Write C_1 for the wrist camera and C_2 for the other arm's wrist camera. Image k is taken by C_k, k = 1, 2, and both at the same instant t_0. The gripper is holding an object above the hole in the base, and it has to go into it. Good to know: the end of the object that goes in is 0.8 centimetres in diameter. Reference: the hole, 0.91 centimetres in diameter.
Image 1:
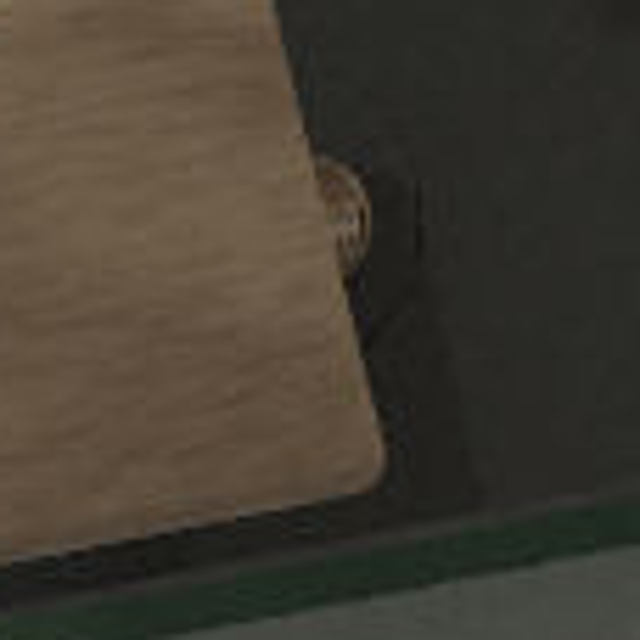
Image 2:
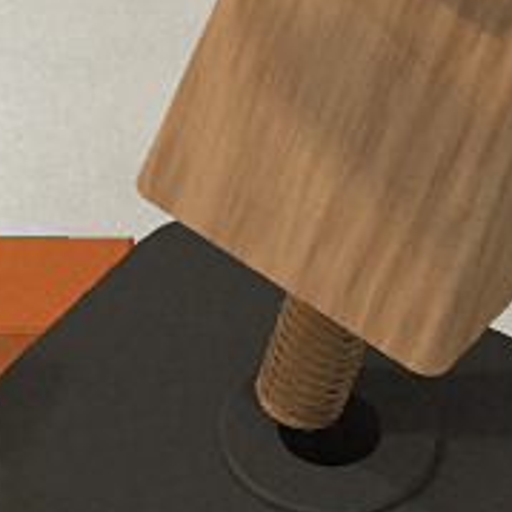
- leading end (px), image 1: (316, 219)
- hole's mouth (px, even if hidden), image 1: (264, 223)
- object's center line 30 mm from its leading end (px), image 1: (19, 284)
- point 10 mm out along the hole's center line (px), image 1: (193, 214)
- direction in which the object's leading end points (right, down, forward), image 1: [0.34, -0.16, 0.93]
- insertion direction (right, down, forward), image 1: [0.22, 0.00, 0.98]
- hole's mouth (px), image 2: (330, 427)
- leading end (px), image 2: (298, 397)
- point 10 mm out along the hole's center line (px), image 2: (336, 345)
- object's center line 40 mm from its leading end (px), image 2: (429, 37)
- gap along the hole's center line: 0.9 mm
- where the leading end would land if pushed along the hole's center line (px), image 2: (298, 405)
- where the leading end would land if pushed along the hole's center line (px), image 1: (322, 220)

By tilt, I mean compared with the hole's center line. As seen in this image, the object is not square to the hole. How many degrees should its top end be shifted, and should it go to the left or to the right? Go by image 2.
12 degrees, to the left

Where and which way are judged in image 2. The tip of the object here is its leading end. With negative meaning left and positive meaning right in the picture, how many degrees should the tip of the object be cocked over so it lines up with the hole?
12°

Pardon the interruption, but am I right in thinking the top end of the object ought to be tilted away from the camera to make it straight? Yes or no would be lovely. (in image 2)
No

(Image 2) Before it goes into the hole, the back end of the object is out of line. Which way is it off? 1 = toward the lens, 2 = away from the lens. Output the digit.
2

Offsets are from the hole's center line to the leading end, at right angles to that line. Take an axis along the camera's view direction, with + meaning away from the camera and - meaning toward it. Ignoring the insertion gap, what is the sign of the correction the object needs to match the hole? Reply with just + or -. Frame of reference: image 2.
-

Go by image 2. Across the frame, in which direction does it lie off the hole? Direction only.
left
